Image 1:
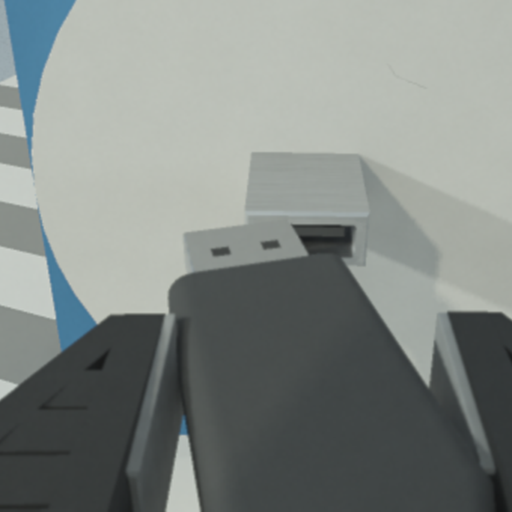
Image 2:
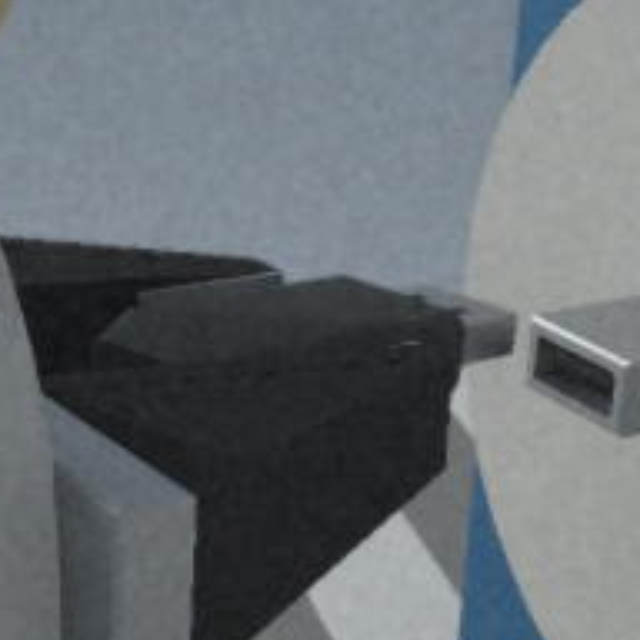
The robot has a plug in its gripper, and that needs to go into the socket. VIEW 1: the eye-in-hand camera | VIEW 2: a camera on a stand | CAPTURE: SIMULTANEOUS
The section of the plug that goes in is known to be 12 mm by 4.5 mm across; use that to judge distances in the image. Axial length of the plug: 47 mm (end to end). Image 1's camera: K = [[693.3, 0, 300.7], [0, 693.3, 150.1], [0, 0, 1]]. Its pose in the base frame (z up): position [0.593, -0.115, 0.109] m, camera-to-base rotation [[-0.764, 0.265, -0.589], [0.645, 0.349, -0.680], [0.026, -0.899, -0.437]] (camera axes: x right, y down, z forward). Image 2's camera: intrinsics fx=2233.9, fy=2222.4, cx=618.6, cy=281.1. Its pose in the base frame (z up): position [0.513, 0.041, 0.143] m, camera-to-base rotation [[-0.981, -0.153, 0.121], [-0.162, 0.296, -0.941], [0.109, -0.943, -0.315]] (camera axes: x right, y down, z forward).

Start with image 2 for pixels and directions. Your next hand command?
Swing the plug's rear end 16° farther from the camera, pivoting on its tip. Shift the plug 7.8 mm down in the image and 5.2 mm closer to the camera. Then guide it straight in.

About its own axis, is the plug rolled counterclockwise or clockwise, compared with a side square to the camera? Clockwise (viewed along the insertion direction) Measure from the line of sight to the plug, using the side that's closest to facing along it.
Clockwise
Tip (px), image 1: (237, 242)
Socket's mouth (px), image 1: (306, 240)
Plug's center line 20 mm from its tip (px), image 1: (278, 347)
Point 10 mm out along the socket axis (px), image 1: (308, 289)
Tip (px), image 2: (469, 318)
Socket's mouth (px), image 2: (573, 376)
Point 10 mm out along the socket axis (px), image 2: (497, 391)
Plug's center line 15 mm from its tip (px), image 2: (376, 337)
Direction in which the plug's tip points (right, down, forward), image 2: [0.55, -0.11, 0.83]
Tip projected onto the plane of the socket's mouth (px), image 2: (528, 308)
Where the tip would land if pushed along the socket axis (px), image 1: (241, 207)
